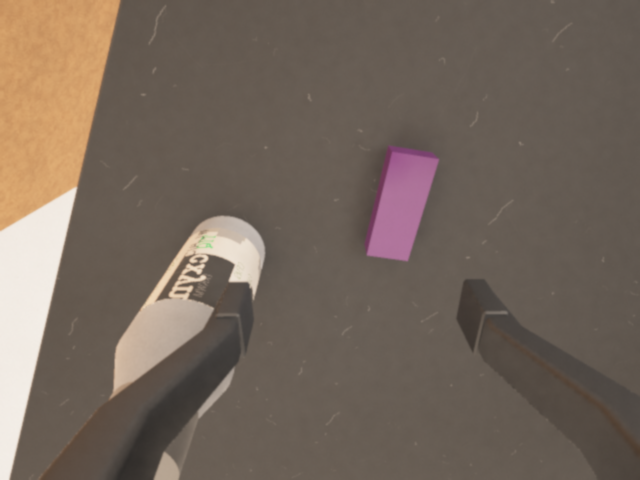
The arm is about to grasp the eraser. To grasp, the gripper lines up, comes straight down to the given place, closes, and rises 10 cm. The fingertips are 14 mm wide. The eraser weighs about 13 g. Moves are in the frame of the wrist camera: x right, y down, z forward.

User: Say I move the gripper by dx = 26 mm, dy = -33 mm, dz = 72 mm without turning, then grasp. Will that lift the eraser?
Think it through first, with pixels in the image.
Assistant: Open fingertips: [326, 216] and [457, 214]
Their height above the table: 8 mm
Way in: clear.
The fingers overlap it by 4 mm from their tips.
Width at the pads: 24 mm
Once gripped, the pads press on it head-on.
Weight: about 13 g
Center of mass: [398, 205], 5 mm horizontally from the middle of where it's gripped
The pads can hold that.
Answer: Yes.
